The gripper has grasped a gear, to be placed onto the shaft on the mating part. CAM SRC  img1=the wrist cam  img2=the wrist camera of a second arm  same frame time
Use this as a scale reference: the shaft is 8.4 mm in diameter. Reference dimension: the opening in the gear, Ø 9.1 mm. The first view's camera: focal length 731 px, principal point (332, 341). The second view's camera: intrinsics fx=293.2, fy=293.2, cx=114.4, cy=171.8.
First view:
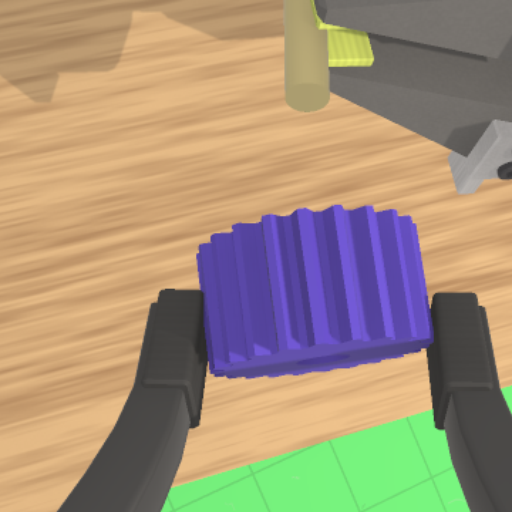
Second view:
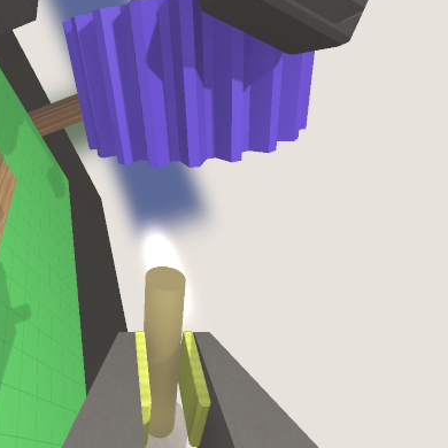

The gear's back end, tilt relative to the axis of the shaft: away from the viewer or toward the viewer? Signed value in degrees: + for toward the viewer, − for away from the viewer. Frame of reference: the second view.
10
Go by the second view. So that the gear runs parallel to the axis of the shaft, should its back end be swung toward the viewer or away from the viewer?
Away
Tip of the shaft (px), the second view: (165, 277)
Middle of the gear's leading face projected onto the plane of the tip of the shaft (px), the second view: (176, 274)
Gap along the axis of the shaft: 31.7 mm
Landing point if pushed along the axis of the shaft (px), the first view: (303, 88)
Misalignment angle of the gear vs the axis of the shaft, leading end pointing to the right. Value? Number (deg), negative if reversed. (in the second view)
7
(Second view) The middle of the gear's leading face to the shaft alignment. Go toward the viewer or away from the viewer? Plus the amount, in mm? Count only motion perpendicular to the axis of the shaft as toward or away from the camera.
Toward, 1.7 mm
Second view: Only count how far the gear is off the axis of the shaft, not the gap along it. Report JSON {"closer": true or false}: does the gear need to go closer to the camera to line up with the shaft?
{"closer": true}
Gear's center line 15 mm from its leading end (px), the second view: (181, 35)
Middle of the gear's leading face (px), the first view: (307, 244)
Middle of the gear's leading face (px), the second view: (186, 124)
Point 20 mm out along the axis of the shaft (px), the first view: (309, 191)
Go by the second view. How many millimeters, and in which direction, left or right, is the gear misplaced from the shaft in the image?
2.3 mm, right
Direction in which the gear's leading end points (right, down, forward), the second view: [0.16, 0.90, 0.41]
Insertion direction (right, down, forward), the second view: [0.00, 0.96, 0.28]
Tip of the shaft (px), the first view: (307, 97)
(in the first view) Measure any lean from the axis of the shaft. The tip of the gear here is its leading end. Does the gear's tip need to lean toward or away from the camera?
It needs to lean away from the camera.
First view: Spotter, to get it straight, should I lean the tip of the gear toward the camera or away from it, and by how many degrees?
Away from the camera, 11°
